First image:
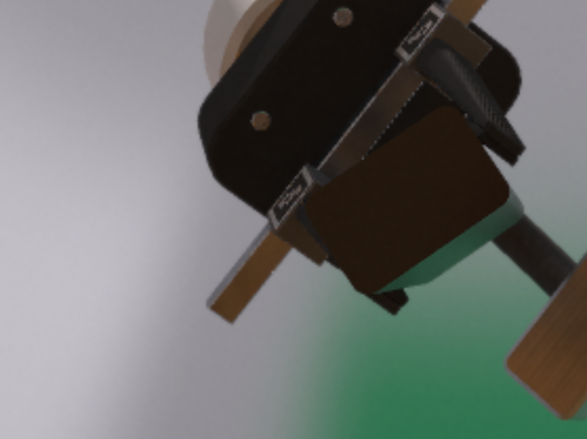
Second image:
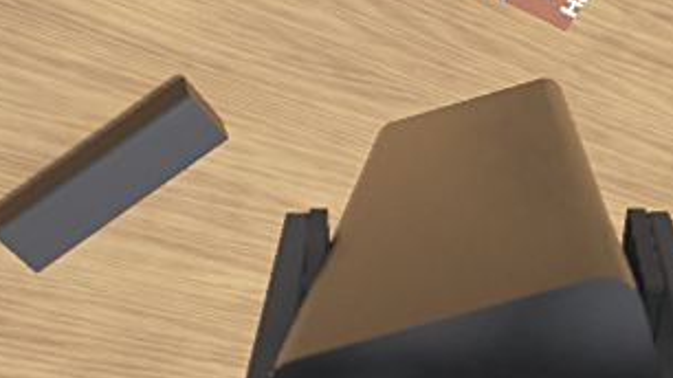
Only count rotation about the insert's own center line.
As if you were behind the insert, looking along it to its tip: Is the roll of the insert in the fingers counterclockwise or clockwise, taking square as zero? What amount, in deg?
17.2° counterclockwise

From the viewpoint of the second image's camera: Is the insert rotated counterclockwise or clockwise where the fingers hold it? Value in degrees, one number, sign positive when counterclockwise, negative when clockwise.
17.2

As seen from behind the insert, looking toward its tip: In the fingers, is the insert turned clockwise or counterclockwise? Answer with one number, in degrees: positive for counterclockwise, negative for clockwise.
17.2
